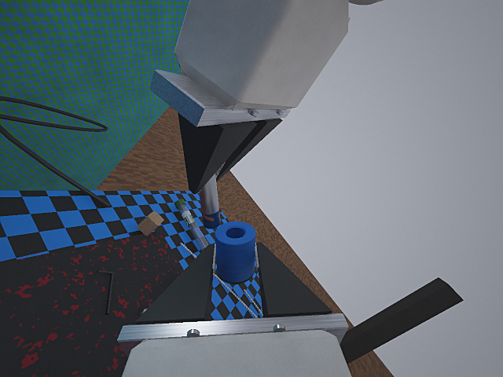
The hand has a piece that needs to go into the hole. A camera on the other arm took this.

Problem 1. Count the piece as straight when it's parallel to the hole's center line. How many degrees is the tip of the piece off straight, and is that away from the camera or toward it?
4°, away from the camera
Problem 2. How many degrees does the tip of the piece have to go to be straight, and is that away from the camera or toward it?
4°, toward the camera
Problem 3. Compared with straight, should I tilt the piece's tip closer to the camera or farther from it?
Closer to the camera.
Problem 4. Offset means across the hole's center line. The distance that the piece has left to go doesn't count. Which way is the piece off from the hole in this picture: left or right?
left
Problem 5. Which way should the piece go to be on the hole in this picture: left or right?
right
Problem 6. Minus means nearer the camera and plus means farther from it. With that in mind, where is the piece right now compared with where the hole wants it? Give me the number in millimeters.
+8.9 mm
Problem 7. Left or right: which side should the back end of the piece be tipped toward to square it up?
Right
